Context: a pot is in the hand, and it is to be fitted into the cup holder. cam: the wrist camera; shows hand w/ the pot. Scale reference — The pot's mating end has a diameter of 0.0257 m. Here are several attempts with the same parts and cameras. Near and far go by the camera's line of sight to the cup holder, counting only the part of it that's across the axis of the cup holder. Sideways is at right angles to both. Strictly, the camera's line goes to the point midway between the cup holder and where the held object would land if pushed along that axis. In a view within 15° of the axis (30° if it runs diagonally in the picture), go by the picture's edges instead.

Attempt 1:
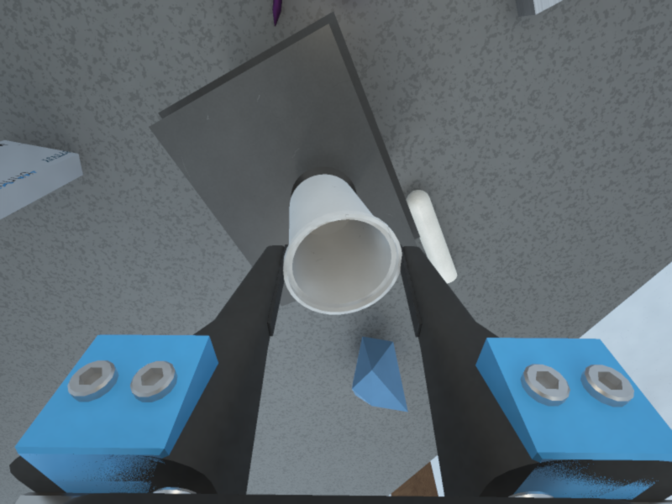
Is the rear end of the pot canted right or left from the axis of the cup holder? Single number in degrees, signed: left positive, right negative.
-9.3

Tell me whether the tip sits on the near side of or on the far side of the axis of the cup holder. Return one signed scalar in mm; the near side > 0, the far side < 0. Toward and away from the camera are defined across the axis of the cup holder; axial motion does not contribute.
2.6
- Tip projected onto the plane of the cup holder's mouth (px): [324, 193]

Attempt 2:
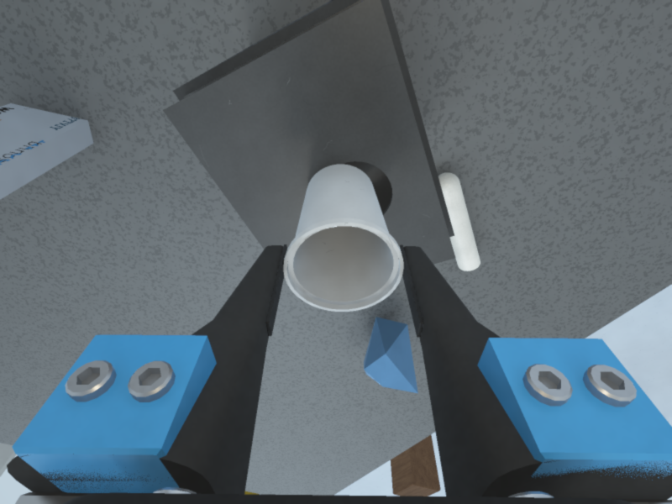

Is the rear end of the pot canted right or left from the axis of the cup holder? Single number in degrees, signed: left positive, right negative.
-3.1

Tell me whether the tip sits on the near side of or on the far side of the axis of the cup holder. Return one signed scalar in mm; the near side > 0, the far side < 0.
0.4
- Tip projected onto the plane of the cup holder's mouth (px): [340, 194]

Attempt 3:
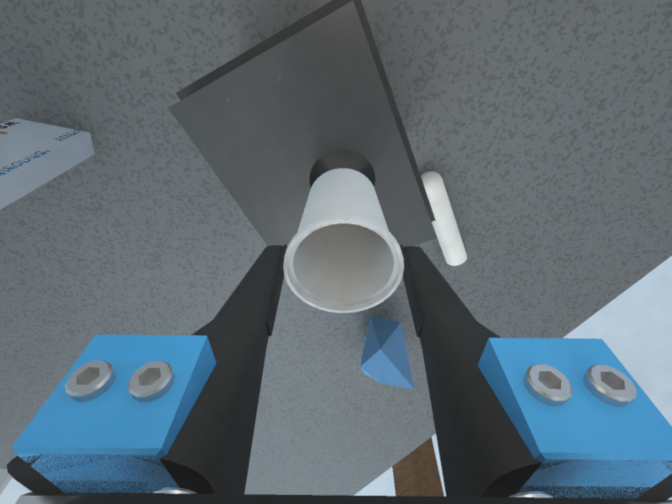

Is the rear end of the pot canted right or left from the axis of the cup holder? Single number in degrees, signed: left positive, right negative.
0.0

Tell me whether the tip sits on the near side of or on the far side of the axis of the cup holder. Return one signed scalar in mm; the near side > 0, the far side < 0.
0.0
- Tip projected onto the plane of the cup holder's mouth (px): [342, 181]

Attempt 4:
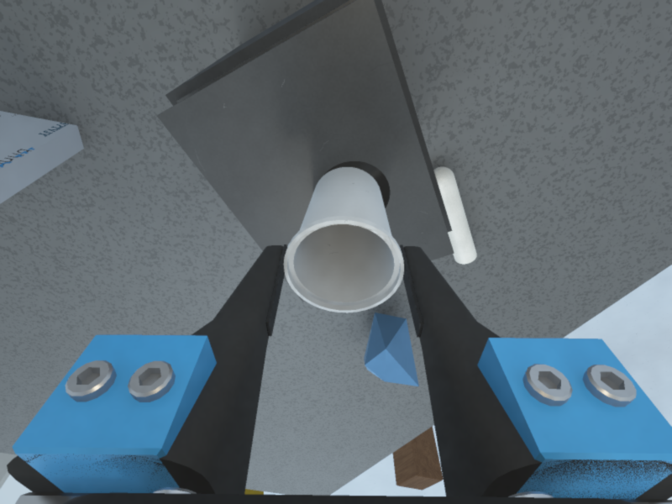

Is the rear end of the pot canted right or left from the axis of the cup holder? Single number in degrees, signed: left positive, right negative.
2.3

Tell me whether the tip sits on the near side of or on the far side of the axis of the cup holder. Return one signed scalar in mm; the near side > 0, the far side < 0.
-0.8
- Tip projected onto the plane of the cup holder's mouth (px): [347, 197]

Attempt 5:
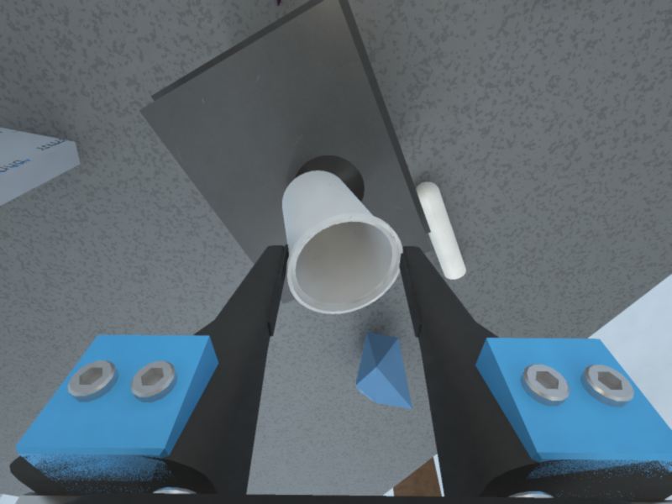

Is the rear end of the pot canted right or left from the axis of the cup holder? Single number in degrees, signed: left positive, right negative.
-15.2

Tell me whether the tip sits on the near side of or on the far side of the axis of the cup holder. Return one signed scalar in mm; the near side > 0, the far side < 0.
-2.9
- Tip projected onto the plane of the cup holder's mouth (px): [316, 195]

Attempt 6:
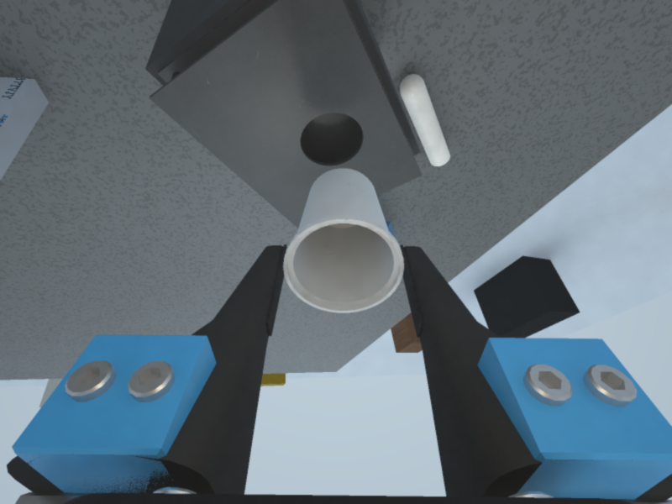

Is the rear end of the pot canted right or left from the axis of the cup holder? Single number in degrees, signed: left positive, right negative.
4.3

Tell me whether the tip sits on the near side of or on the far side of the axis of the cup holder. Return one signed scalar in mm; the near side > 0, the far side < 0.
0.1
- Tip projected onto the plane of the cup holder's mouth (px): [332, 141]

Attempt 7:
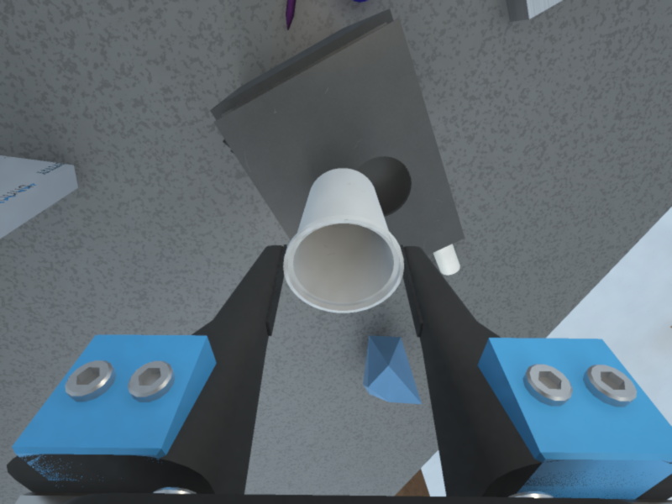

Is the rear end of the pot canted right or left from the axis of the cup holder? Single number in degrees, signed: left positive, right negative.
9.9

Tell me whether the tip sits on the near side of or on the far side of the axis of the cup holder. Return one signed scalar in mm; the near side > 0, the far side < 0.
12.0
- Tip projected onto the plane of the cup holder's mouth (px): [336, 184]

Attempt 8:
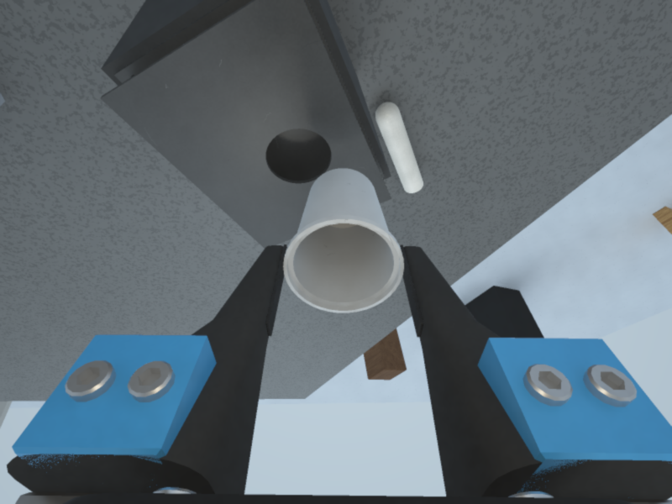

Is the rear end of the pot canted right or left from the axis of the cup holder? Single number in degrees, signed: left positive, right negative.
6.1

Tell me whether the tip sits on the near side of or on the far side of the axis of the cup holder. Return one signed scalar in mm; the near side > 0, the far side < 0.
-1.6
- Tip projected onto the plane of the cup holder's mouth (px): [334, 156]
